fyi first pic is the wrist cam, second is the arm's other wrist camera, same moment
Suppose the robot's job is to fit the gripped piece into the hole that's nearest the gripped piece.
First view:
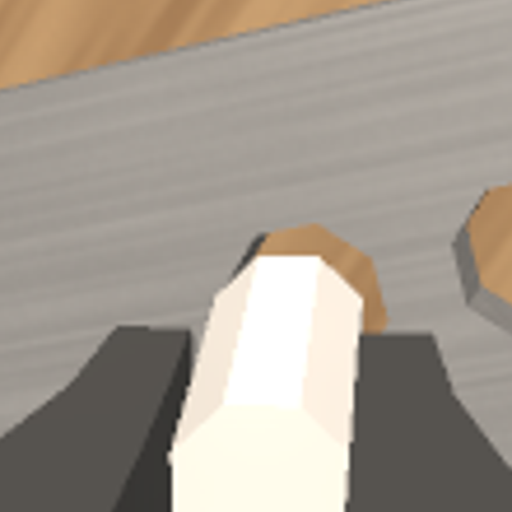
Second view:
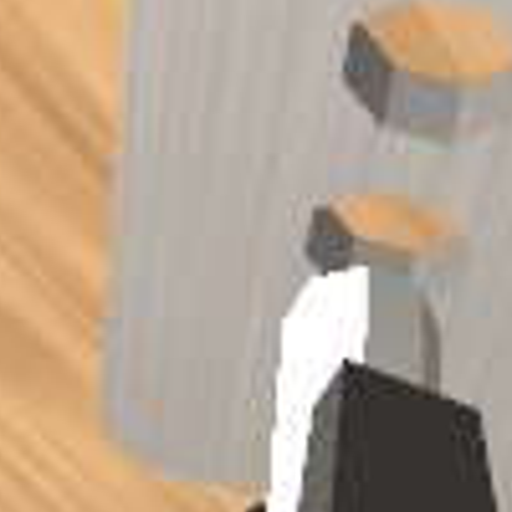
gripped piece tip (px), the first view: (289, 325)
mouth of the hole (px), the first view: (306, 304)
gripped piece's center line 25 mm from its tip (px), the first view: (264, 472)
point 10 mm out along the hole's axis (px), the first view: (268, 343)
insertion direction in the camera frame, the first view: [0.20, -0.14, 0.97]
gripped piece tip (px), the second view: (362, 327)
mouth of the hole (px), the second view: (386, 251)
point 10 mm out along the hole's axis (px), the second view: (365, 355)
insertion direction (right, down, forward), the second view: [0.15, -0.83, 0.54]
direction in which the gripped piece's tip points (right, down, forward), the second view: [0.01, -0.73, 0.68]
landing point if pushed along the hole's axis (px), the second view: (381, 237)
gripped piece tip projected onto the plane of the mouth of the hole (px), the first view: (320, 293)
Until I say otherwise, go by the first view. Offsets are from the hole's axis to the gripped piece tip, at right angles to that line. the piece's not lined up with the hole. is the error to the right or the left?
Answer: to the right
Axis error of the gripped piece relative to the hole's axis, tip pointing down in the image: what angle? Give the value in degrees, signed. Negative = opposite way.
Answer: -3
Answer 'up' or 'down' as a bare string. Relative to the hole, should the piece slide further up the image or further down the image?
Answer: down
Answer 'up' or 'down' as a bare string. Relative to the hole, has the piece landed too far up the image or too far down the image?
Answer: up
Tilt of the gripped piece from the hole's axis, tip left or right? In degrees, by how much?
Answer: left, 12°
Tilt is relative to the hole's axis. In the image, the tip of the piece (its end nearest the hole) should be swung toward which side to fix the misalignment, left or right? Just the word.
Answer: right
